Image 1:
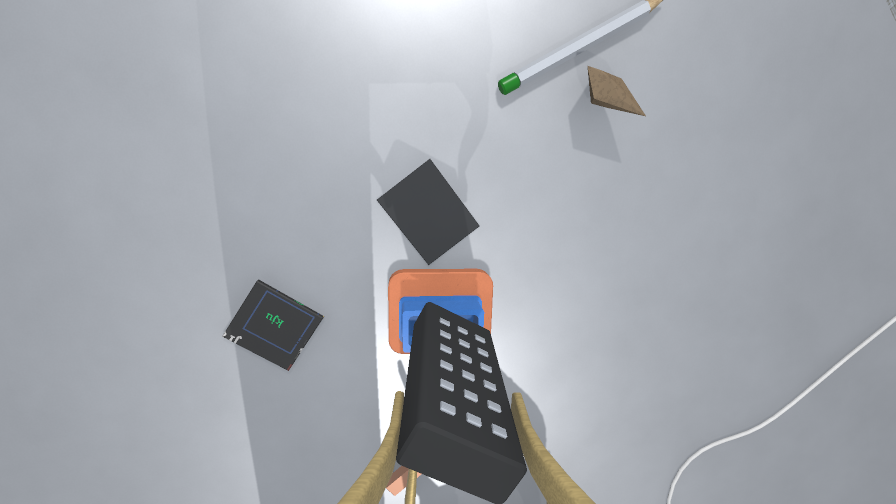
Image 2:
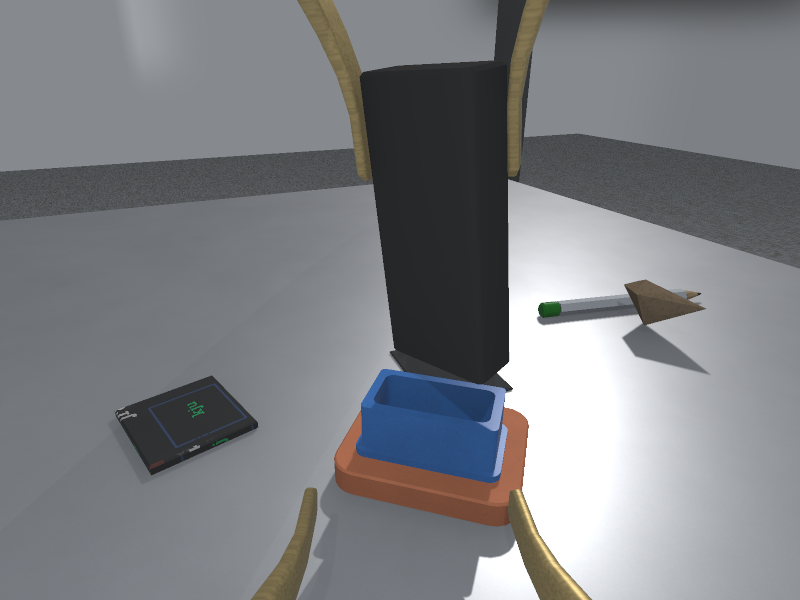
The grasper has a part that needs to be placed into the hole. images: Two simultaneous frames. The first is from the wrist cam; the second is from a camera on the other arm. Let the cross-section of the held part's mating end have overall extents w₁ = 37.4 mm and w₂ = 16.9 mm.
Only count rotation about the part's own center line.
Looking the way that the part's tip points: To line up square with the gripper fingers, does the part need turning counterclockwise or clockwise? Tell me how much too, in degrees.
27 degrees counterclockwise

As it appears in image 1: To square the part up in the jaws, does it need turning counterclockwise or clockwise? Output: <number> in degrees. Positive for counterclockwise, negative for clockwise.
27

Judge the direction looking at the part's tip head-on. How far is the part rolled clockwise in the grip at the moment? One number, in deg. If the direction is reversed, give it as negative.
-27

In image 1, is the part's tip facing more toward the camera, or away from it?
away

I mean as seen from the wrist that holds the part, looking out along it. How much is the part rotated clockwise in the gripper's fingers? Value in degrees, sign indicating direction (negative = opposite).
27
